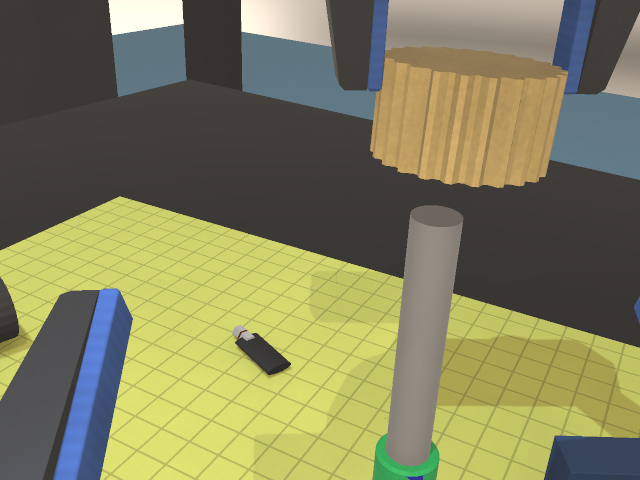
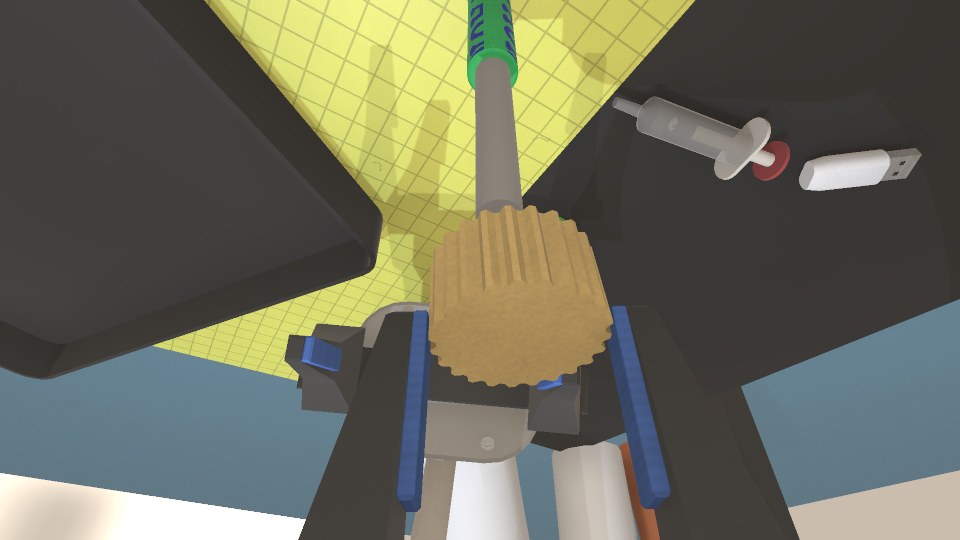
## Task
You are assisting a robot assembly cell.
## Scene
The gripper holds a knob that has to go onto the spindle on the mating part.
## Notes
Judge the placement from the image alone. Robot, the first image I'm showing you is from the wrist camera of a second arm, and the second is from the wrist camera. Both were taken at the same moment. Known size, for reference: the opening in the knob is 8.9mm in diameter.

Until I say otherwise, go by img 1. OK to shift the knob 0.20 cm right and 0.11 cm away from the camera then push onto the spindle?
No. That move goes the wrong way. Tilt the knob's tail end 3.2° toward the camera, pivoting on its leading end. Move the knob 0.20 cm left and 0.11 cm away from the camera. Then guide it straight on.
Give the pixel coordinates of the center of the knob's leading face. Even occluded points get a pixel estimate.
(456, 158)
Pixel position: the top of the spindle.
(436, 215)
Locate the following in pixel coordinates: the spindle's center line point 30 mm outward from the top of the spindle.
(460, 25)
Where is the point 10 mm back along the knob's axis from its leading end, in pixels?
(467, 93)
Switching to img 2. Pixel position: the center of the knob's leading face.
(511, 268)
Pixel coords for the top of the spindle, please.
(499, 217)
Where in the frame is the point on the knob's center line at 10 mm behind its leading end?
(517, 315)
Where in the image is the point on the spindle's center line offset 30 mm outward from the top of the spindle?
(506, 367)
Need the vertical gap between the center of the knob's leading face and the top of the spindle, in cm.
1.05 cm
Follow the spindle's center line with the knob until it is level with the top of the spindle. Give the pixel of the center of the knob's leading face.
(508, 223)
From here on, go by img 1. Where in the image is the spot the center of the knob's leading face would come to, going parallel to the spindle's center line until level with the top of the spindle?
(448, 219)
